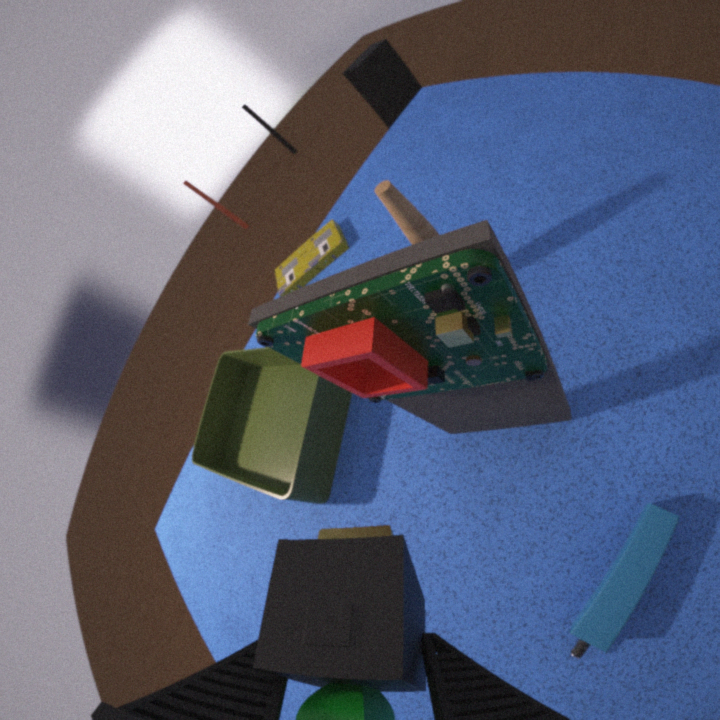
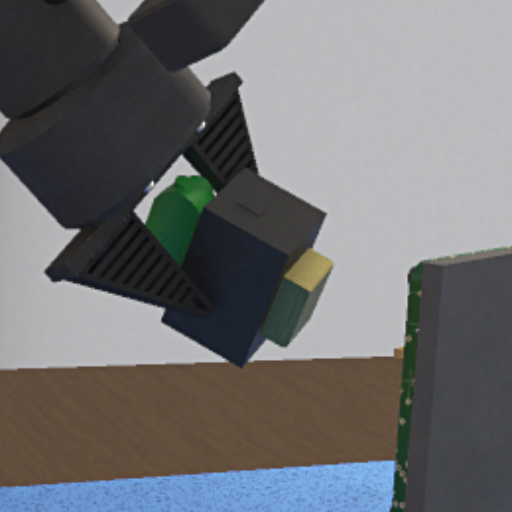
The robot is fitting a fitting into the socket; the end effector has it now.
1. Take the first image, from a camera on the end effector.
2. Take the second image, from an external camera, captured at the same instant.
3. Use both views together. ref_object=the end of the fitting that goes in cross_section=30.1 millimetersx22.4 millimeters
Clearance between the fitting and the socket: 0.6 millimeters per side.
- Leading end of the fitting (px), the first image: (365, 546)
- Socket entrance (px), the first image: (366, 378)
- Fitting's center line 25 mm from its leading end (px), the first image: (361, 616)
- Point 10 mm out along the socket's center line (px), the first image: (364, 403)
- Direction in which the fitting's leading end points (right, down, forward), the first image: [0.06, -0.58, 0.81]
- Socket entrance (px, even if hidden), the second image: (460, 330)
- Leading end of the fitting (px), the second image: (310, 305)
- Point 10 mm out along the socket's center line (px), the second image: (436, 326)
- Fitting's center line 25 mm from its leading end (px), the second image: (253, 273)
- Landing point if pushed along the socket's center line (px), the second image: (451, 330)
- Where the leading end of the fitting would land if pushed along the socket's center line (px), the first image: (379, 375)
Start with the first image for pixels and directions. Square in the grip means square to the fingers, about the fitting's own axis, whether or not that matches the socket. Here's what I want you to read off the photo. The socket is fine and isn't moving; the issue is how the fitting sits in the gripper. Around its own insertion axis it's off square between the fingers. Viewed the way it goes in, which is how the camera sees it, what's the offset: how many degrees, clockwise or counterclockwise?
18.0 degrees counterclockwise
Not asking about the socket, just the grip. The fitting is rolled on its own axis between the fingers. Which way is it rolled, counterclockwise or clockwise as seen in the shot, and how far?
Counterclockwise, 18.0°
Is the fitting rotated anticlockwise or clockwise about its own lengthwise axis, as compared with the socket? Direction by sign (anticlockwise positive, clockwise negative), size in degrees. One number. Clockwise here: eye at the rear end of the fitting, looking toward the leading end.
-20.5
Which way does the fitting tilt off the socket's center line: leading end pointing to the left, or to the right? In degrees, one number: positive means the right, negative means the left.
-1.1
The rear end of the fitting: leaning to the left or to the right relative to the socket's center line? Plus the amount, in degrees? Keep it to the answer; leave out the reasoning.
1.1° right
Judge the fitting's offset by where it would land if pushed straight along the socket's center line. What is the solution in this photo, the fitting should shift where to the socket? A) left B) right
A
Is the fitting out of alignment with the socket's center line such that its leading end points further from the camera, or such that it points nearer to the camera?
Further
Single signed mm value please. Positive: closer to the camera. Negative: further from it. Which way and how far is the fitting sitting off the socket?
4
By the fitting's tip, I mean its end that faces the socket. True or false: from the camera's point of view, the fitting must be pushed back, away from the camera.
True
